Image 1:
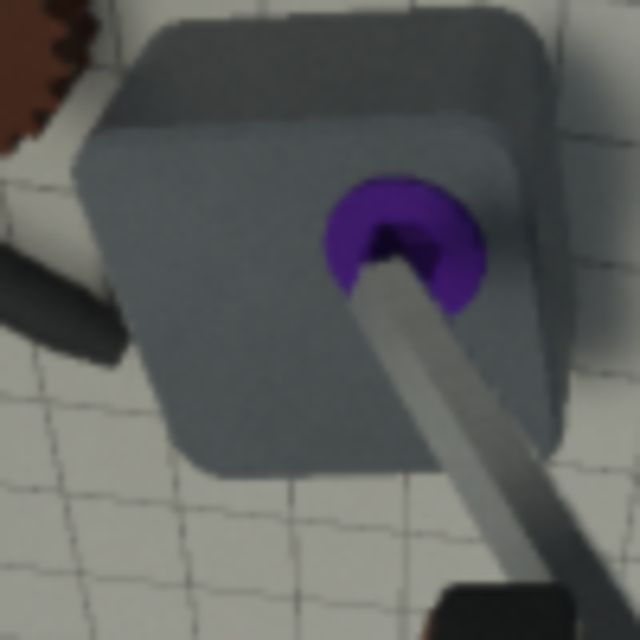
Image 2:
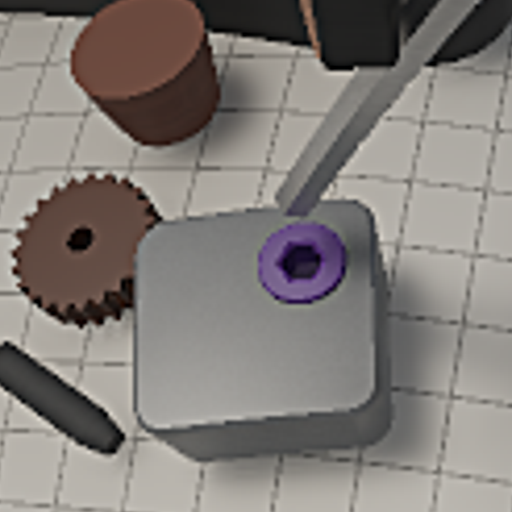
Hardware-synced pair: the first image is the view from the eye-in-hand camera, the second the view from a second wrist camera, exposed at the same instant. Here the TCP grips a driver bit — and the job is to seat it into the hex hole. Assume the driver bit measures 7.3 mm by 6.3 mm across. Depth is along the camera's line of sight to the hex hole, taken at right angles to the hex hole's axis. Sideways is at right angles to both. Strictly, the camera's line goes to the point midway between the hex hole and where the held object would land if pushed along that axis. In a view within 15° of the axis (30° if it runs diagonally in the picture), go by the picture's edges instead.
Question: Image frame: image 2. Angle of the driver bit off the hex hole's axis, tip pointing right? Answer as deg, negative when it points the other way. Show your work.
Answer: Tip at (294, 201)
50 mm back along its center line: (419, 29)
If it were straight, that would be at (223, 19)
The difference has a component of 179.6 px right
At about 8.72 px/mm, that's 179.6 / 8.72 = 20.6 mm
Its tail end leans asin(20.6 / 50) = 24° that way, so its tip points left
Final answer: -24

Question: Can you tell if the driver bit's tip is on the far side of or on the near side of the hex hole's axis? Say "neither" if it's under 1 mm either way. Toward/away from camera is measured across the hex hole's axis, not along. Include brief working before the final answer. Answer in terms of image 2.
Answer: Image 2: tip at (294, 201), hex hole at (301, 260)
Image 1: tip at (386, 291), hex hole at (404, 258)
Let g be the gap along the axis, d the offset away from image 2's camera, and s the offset to the right in image 2
s ≈ 2.8 mm
In image 2 it looks 9.8 mm out along the axis: 0.43 g + 0.9 d - 0.02 s = 9.8
In image 1 it looks 3.3 mm out along the axis: 0.54 g - 0.62 d - 0.57 s = 3.3
Solving: g = 14.0 mm, d = 4.3 mm
Final answer: far side
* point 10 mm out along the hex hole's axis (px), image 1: (389, 315)
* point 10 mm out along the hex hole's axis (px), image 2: (291, 237)
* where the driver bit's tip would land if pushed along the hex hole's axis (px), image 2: (308, 235)
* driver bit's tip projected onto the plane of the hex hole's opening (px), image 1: (408, 212)
